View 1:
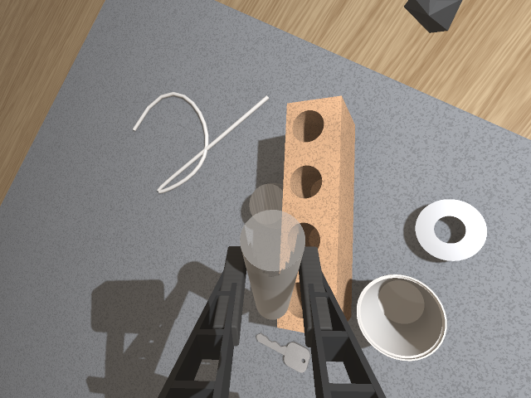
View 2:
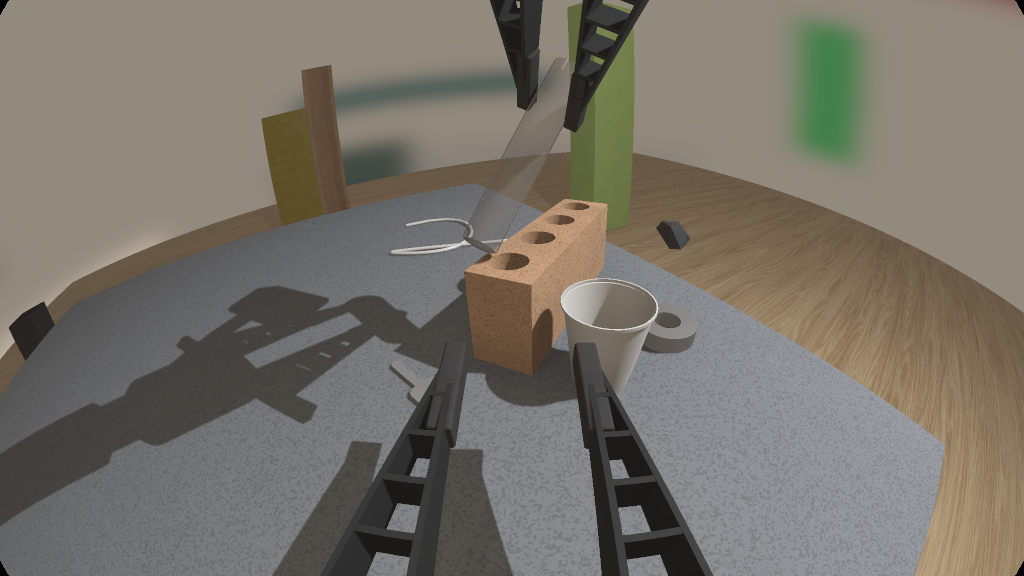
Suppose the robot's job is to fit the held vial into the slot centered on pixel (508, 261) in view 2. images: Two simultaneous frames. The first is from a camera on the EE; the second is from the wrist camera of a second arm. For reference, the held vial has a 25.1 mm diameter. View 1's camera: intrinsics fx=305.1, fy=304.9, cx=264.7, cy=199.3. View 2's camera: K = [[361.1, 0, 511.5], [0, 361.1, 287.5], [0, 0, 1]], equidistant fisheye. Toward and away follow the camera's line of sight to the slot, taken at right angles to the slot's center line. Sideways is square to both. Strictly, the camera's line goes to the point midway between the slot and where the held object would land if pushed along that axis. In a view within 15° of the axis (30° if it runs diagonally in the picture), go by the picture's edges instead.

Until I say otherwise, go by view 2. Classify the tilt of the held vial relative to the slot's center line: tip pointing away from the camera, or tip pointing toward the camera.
Toward

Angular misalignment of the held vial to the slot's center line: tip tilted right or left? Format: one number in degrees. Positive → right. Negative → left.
-30

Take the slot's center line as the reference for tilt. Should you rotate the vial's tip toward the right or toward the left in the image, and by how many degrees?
Toward the right, 30°

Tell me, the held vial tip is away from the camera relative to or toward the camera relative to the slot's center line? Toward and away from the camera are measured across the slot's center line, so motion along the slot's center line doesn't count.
Away

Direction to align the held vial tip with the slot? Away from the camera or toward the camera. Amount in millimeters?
Toward, 8.0 mm

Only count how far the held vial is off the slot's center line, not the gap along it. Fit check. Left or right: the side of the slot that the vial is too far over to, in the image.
Left
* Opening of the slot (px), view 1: [301, 300]
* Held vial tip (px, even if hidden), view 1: [272, 302]
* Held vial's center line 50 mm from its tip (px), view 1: [272, 287]
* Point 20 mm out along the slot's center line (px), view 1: [292, 305]
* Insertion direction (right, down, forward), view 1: [0.42, 0.11, 0.90]
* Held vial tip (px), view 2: [479, 244]
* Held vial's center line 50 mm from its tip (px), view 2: [514, 175]
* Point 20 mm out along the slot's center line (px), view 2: [507, 231]
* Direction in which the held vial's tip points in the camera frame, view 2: [-0.45, 0.85, 0.26]
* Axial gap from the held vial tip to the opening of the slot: 9.3 mm
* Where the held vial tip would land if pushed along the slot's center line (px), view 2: [480, 257]
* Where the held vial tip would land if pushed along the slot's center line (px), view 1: [277, 300]
